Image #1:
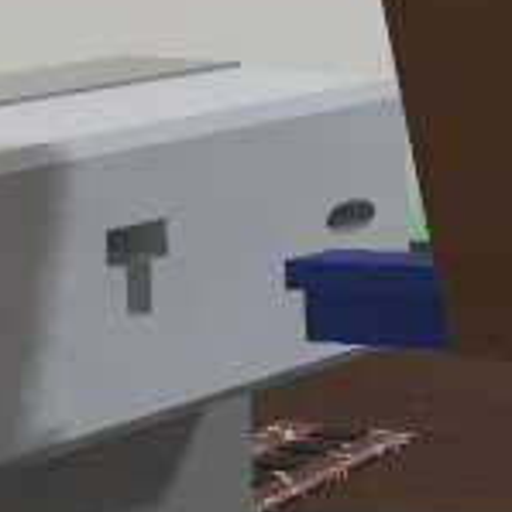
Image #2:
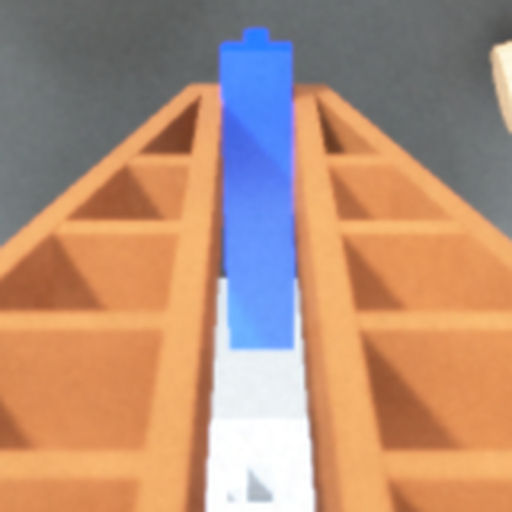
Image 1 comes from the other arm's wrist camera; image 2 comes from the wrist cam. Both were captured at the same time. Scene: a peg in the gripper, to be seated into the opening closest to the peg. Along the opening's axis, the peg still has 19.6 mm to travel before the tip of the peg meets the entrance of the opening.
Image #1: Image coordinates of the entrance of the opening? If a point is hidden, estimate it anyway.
(138, 270)
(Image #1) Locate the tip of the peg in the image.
(311, 297)
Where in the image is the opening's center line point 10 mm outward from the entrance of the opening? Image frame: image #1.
(225, 280)
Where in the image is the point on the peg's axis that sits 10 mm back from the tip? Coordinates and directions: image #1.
(407, 301)
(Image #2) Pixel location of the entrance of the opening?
(260, 482)
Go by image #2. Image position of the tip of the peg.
(261, 333)
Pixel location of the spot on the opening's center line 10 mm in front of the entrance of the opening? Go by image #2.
(261, 408)
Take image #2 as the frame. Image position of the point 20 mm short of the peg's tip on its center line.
(258, 177)
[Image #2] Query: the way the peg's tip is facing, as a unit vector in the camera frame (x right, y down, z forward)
[0.02, 0.95, 0.30]
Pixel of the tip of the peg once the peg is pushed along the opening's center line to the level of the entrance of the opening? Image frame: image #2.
(261, 479)
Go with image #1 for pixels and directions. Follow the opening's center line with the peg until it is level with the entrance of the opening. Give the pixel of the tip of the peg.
(138, 278)
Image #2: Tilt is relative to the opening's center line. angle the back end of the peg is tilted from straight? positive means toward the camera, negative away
+3°
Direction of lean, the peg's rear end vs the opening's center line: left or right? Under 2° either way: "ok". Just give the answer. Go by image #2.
ok
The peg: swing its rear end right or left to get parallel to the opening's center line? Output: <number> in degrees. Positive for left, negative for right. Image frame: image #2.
-1
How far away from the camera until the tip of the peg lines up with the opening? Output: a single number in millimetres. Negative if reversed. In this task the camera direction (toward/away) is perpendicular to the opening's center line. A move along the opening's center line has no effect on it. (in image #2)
-1
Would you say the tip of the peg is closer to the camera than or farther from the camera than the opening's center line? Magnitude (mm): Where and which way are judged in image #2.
1 mm farther
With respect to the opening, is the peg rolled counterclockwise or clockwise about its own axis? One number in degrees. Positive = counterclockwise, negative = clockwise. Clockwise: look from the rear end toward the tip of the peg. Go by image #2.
-1
